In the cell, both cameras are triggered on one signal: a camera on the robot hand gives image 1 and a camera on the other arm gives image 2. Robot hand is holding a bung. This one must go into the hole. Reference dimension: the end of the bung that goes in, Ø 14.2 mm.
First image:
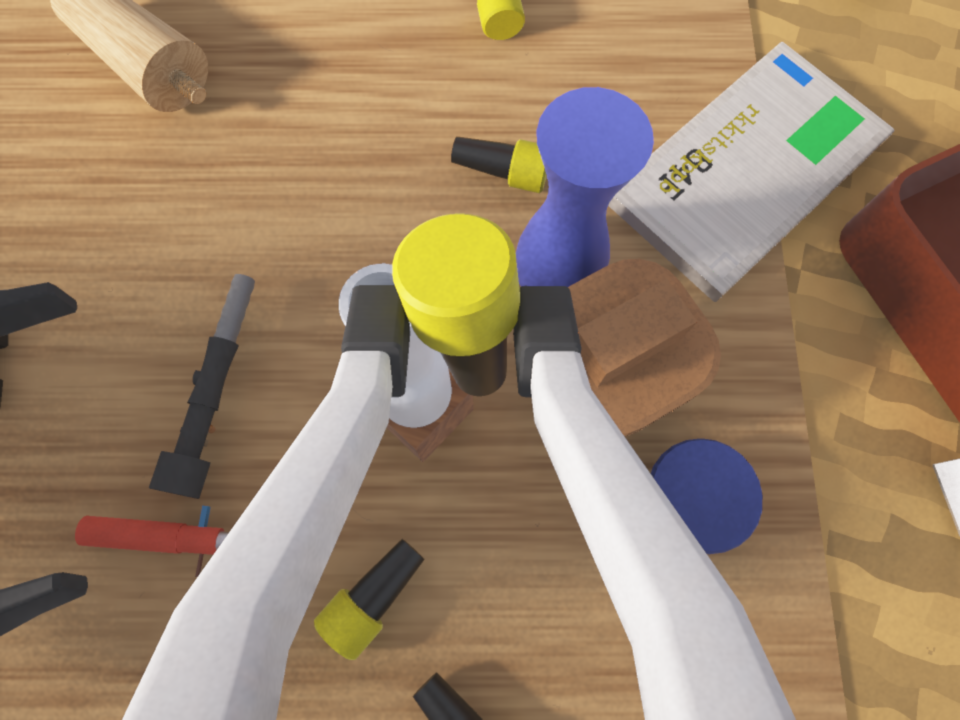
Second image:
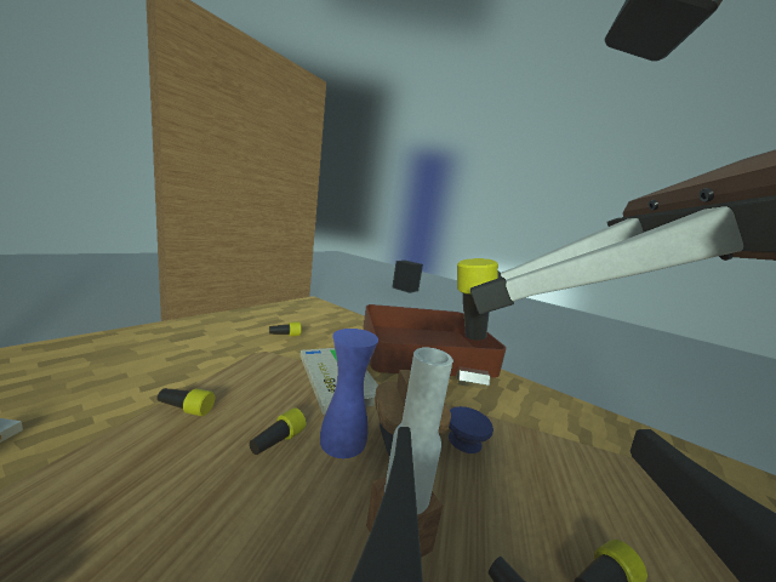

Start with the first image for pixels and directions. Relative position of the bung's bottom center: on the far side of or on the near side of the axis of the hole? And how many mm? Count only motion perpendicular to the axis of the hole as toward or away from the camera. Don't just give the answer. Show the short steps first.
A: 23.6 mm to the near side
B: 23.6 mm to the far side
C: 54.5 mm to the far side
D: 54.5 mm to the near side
The first image: bottom at (480, 372), hole at (380, 301)
The second image: bottom at (475, 335), hole at (433, 355)
Let g be the gap along the axis, d the offset away from the first image's camera, and s the offset to the right in the first image
s ≈ 17.9 mm
In the first image it looks -21.0 mm out along the axis: 0.39 g + 0.91 d - 0.13 s = -21.0
In the second image it looks 15.5 mm out along the axis: 0.91 g - 0.07 d + 0.41 s = 15.5
Solving: g = 7.2 mm, d = -23.6 mm
Answer: A
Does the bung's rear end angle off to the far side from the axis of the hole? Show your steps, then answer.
If it were straight, the bung would be seen about 16° from end-on
It's seen about 27° from end-on
Its rear end leans 27 - 16 = 11° to the far side, so its bottom points to the near side
Answer: yes
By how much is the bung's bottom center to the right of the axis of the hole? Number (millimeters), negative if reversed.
+17.9
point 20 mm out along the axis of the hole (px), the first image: (366, 264)
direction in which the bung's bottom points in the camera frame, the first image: [0.11, 0.45, 0.89]
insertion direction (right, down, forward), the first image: [0.00, 0.29, 0.96]
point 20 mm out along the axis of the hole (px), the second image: (440, 317)
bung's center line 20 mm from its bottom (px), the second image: (476, 300)
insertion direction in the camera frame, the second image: [-0.14, 0.96, 0.24]
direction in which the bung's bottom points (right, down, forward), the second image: [0.07, 0.96, 0.29]
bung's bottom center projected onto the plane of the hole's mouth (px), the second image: (473, 347)
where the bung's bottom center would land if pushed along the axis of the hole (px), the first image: (480, 381)
